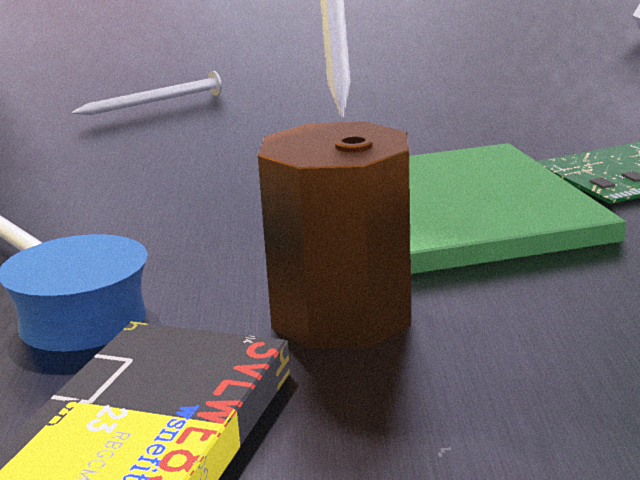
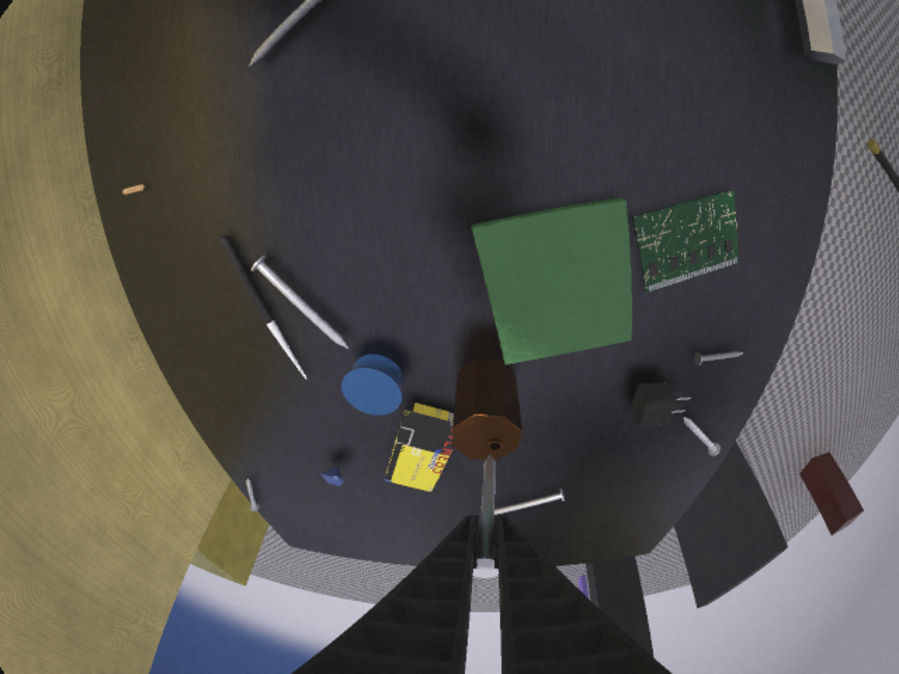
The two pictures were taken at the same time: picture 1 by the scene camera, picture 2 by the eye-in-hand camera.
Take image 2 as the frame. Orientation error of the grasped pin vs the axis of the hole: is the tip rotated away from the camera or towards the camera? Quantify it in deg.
18° away

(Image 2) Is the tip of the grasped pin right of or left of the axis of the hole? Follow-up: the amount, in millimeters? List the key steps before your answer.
Tip at (490, 454), hole at (494, 446)
Gap along the axis ≈ 6.1 mm
Pushed straight in, it lands at (490, 445)
Its miss has a component of 4.6 px left
Scale that way ≈ 1.78 px/mm
Offset = 4.6 / 1.78 = 2.6 mm
Final answer: 2.6 mm left

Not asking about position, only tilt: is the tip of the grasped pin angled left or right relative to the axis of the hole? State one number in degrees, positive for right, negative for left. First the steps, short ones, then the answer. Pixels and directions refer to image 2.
Tip at (490, 454)
50 mm back along its center line: (487, 516)
If it were straight, that would be at (490, 535)
The difference has a component of 2.7 px left
At about 2.25 px/mm, that's 2.7 / 2.25 = 1.2 mm
Its tail end leans asin(1.2 / 50) = 1° that way, so its tip points right
Final answer: 1

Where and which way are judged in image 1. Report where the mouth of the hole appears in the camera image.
(353, 140)

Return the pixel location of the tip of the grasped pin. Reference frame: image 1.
(342, 116)

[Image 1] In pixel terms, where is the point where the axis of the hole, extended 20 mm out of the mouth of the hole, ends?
(350, 62)

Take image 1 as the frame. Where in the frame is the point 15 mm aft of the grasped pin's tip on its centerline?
(336, 56)

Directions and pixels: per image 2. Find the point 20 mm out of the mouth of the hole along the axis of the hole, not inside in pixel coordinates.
(495, 475)

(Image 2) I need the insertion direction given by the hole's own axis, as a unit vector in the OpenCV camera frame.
[0.06, -0.55, 0.83]

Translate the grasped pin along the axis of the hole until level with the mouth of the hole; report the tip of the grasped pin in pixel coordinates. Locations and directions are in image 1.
(343, 139)

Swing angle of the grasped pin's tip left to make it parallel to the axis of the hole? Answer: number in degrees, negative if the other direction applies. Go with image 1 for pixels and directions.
3

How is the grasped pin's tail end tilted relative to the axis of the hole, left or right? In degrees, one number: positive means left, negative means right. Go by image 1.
3
